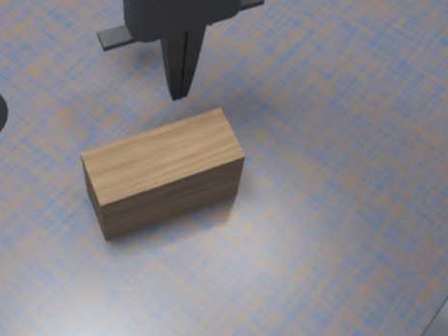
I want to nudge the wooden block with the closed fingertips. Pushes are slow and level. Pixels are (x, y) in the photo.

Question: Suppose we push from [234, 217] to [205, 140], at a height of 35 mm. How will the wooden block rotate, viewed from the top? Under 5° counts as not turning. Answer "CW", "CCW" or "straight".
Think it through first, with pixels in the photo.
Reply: In the photo, it goes mostly up.
The center of mass is at [162, 175].
The push's line passes right of the center of mass.
Pushing up, right of the center of mass, turns it counterclockwise.
Answer: CCW
